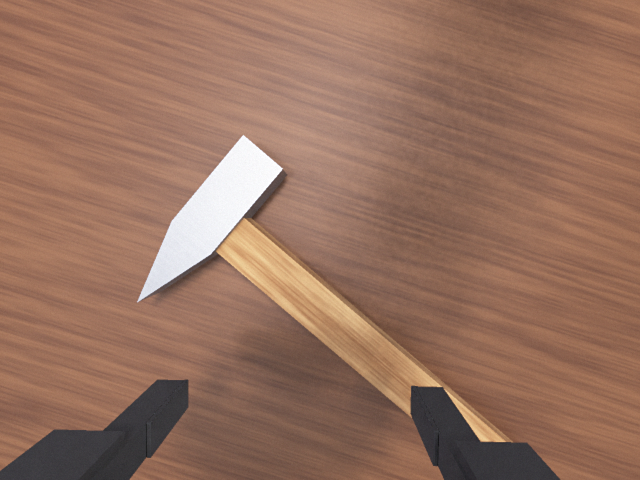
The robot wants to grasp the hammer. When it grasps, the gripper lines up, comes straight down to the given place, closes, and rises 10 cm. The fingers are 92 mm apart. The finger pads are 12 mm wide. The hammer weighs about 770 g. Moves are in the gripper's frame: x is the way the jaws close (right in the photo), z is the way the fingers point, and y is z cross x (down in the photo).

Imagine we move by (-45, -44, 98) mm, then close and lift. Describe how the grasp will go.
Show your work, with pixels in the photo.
Open fingertips: (173, 261) and (312, 263)
Their height above the table: 8 mm
Way in: a finger hits the hammer at (149, 273).
Answer: A finger hits the hammer on the way in.

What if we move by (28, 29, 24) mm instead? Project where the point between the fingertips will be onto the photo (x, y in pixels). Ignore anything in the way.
(360, 434)

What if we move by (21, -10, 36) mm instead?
(345, 345)

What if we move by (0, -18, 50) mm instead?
(306, 321)

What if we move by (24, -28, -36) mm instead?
(367, 361)
